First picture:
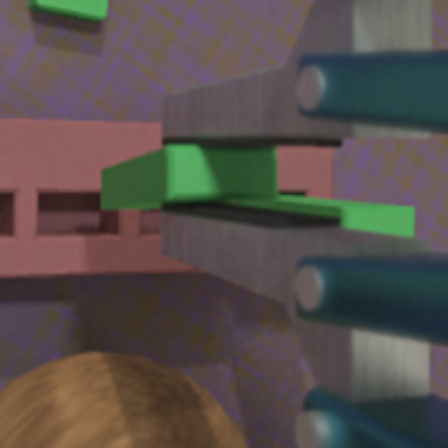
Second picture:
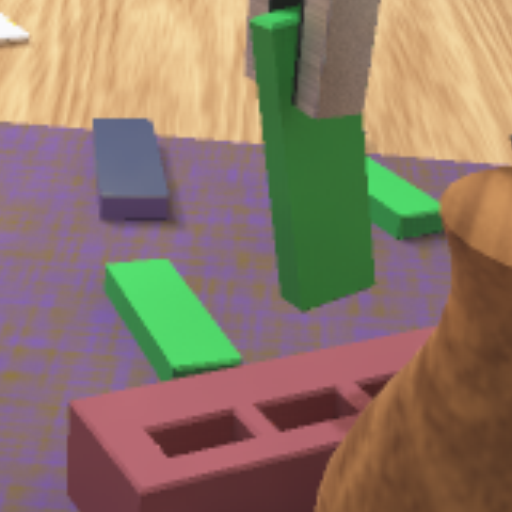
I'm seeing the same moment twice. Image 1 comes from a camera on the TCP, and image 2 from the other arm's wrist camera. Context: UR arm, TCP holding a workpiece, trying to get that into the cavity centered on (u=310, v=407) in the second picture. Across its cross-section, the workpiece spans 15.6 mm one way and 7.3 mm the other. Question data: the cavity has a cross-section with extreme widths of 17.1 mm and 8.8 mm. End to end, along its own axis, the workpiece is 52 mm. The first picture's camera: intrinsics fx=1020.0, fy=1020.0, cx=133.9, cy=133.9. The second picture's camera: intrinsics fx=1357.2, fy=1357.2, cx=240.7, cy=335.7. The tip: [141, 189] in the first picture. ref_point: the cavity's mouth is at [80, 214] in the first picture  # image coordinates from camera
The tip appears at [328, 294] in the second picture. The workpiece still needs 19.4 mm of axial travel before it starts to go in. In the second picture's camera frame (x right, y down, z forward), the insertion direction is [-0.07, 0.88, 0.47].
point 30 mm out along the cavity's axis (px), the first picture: [135, 226]
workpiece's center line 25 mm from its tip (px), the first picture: [175, 182]
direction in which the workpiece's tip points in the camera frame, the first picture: [-0.21, 0.10, 0.97]
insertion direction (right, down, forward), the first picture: [-0.37, 0.01, 0.93]
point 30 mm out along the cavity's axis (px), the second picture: [326, 258]
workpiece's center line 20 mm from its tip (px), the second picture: [318, 192]
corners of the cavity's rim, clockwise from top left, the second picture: [257, 404], [337, 387], [362, 410], [281, 429]
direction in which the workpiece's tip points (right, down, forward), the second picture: [0.11, 0.87, 0.47]
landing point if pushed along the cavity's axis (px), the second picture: [317, 386]
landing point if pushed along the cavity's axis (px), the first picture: [105, 185]
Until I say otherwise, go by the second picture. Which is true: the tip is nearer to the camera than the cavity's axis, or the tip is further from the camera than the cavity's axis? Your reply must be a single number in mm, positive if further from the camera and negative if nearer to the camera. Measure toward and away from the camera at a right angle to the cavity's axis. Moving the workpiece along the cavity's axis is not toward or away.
7.8
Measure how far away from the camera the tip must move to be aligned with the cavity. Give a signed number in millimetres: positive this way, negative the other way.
-7.8
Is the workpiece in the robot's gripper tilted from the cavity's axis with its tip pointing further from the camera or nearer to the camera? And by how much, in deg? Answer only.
1° further
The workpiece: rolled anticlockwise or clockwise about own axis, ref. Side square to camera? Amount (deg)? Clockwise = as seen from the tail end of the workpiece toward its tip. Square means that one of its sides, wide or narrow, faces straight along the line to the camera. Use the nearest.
30° anticlockwise
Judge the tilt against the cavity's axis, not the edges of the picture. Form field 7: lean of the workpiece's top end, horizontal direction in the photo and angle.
Left, 11°
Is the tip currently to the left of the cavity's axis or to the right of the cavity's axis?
right
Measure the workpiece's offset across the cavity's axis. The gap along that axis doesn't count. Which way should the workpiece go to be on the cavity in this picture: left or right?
left
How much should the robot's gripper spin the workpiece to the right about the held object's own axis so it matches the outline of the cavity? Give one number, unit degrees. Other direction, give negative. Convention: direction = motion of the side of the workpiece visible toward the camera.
-1
